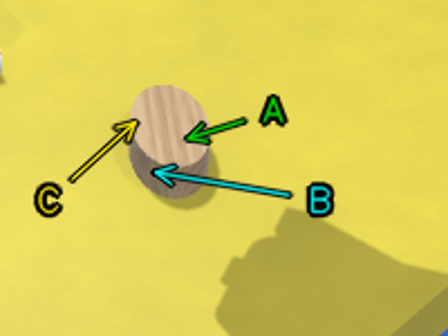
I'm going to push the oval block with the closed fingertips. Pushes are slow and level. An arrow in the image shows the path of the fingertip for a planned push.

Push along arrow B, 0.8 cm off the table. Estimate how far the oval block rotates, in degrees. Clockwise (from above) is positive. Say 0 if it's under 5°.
32
